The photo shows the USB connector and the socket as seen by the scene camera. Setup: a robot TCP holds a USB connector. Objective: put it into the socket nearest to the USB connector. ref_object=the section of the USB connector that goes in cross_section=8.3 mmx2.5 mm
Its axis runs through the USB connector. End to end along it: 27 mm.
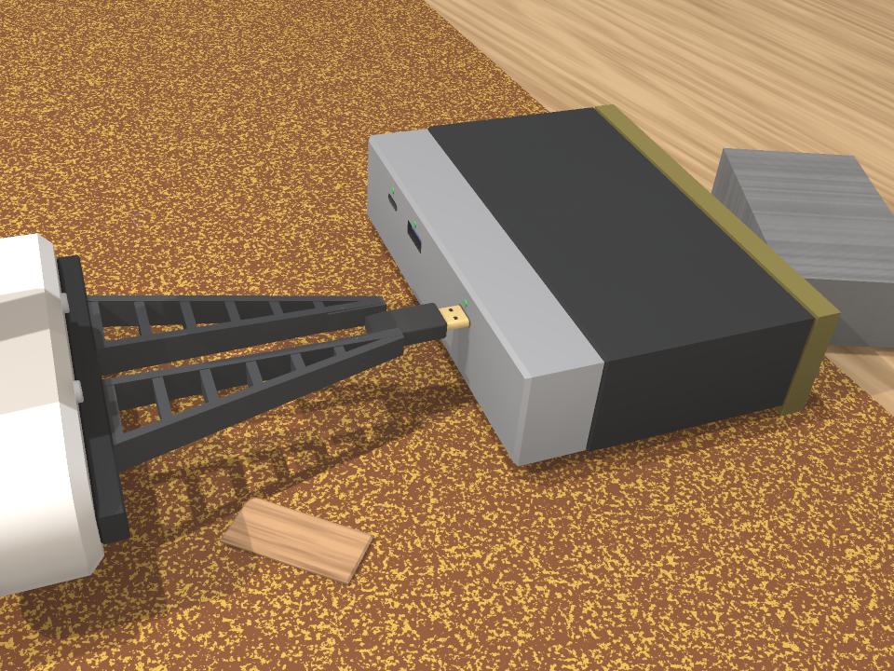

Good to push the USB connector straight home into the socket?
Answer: Yes. It's lined up and straight, so guide it straight in.
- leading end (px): (464, 315)
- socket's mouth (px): (464, 315)
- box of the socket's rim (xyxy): [458, 303, 470, 327]
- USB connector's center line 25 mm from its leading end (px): (377, 331)
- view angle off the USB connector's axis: 70°
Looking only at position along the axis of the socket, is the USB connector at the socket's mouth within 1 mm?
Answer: yes
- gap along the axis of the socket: 0.2 mm
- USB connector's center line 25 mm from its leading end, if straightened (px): (377, 331)
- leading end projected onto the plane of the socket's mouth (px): (464, 315)
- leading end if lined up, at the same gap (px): (463, 315)
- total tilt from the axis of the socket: 0°
